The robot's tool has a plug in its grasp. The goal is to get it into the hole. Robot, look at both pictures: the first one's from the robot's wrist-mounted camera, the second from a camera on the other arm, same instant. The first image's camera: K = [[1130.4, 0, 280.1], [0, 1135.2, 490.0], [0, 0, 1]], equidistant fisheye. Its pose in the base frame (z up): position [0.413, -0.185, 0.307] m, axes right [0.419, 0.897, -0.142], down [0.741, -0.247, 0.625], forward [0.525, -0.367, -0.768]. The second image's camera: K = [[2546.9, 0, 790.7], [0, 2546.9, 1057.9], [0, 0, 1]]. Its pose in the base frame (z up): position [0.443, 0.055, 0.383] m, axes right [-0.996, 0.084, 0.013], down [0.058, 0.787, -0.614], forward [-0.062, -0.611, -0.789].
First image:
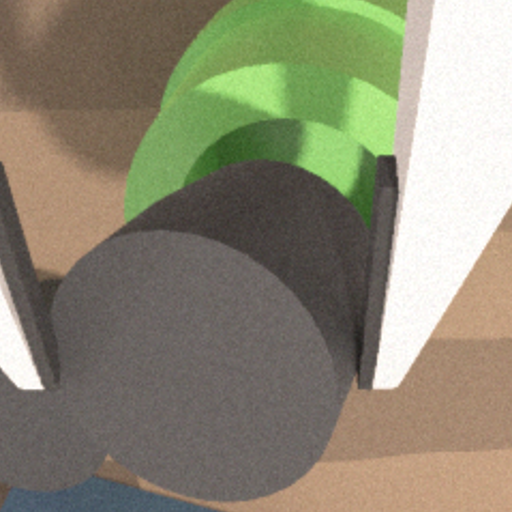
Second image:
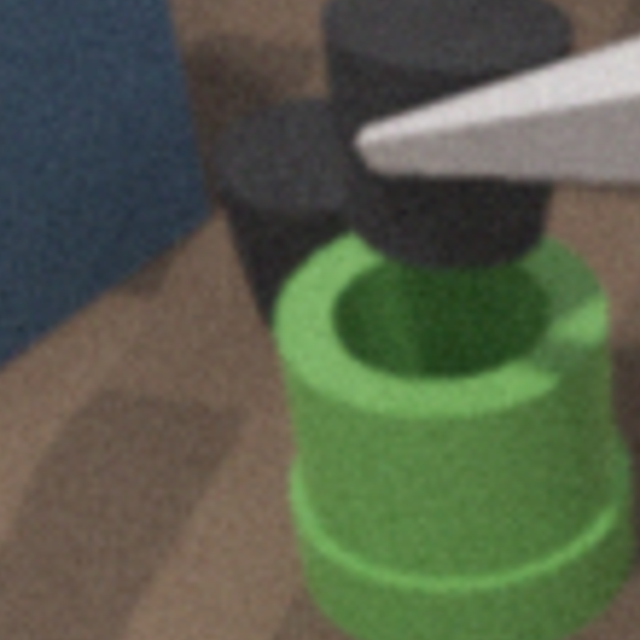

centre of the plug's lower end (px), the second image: (448, 227)
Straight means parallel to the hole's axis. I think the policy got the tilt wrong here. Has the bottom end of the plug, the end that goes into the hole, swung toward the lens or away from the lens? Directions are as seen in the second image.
toward
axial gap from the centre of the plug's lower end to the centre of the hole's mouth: 13.2 mm
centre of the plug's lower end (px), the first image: (273, 260)
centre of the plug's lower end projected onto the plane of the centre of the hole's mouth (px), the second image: (457, 315)
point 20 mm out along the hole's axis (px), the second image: (426, 176)
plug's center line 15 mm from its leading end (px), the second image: (448, 109)
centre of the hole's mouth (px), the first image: (290, 227)
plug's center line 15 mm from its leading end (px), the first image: (226, 322)
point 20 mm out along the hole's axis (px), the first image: (266, 306)
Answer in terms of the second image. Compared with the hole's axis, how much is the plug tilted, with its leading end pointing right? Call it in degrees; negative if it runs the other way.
-6
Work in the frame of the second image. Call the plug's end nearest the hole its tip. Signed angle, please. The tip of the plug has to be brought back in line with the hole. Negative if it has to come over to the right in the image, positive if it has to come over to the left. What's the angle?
-6°
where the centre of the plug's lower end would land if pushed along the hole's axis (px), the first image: (289, 211)
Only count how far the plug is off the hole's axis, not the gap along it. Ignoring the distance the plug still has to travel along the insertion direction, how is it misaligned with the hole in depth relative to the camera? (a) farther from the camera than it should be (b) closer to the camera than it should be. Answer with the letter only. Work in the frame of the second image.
b
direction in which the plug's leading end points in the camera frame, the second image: [-0.09, 0.73, 0.67]
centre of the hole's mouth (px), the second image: (441, 312)
